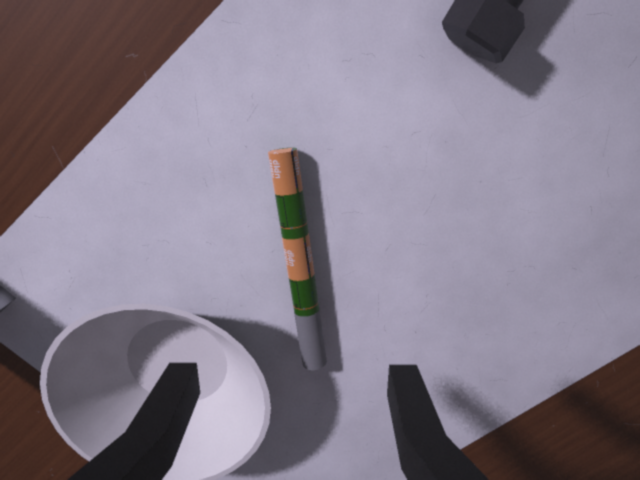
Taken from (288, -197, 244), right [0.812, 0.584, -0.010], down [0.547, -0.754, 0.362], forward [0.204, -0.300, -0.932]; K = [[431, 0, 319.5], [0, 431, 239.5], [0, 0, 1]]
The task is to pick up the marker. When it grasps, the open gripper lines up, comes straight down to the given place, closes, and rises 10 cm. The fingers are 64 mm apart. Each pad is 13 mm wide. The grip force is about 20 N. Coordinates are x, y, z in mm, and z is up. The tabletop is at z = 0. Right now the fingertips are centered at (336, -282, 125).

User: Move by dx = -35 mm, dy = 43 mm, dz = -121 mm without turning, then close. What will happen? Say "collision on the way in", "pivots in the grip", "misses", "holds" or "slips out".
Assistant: holds

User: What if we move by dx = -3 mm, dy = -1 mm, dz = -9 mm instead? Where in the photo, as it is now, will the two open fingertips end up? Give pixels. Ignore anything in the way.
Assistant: (198, 359) and (377, 361)

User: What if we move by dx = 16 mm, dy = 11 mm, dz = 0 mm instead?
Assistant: (256, 380) and (445, 382)
